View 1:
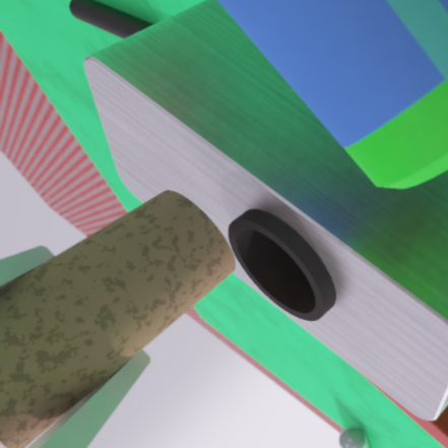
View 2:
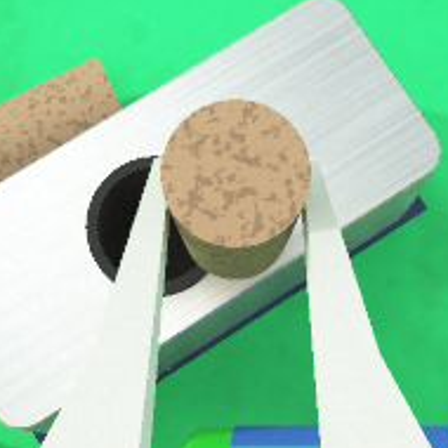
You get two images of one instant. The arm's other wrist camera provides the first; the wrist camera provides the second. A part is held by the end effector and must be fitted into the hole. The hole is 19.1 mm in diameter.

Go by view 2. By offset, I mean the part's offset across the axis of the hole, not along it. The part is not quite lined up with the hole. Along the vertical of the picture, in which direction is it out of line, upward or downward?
Downward
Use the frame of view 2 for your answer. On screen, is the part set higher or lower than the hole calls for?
lower
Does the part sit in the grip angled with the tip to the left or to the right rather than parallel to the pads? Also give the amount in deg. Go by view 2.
0°
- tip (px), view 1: (198,233)
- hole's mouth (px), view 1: (275,272)
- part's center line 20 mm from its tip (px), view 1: (91,310)
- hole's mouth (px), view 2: (155,224)
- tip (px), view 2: (235,226)
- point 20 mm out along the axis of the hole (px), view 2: (147,200)
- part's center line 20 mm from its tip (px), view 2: (235,201)
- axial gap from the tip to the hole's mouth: 6.6 mm
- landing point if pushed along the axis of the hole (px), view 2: (235,233)
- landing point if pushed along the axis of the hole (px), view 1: (228,211)
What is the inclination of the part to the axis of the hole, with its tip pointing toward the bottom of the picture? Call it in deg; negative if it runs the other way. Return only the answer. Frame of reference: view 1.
0
